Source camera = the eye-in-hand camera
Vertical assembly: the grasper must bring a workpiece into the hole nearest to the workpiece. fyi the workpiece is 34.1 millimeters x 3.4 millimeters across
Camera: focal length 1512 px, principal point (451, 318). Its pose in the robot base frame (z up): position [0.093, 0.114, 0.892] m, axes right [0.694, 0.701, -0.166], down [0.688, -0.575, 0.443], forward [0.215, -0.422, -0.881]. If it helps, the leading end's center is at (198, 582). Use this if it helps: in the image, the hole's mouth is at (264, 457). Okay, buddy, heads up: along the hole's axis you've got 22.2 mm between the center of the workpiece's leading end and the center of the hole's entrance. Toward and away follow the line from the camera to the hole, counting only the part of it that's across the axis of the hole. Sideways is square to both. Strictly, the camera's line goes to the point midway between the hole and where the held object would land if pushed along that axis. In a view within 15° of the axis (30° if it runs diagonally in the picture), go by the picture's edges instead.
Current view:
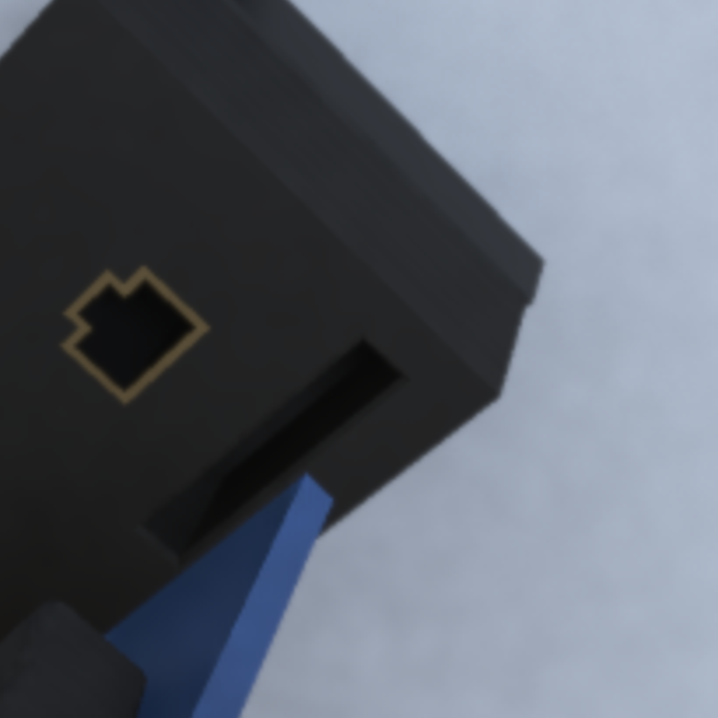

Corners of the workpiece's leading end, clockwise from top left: (75, 658), (306, 472), (333, 498), (101, 680)
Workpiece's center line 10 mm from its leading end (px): (162, 651)

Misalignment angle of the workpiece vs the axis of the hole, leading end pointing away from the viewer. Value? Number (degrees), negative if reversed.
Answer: 0

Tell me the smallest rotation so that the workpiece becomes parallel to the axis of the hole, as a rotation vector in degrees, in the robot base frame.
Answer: [0, 0, 0]

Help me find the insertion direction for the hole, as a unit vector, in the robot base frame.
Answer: [0.00, 0.00, -1.00]
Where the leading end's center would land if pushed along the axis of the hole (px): (264, 456)
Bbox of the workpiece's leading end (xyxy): [75, 472, 333, 680]

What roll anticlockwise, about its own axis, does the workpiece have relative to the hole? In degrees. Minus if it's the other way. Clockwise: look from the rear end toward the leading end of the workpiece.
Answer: 0

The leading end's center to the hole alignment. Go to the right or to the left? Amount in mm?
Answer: Right, 0.1 mm

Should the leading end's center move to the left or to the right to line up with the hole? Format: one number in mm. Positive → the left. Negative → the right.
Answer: -0.1
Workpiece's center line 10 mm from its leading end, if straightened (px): (162, 650)
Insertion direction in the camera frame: [0.17, -0.44, 0.88]

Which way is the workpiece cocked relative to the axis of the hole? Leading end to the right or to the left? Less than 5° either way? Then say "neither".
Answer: neither
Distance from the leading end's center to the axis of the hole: 0.1 mm
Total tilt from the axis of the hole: 0°
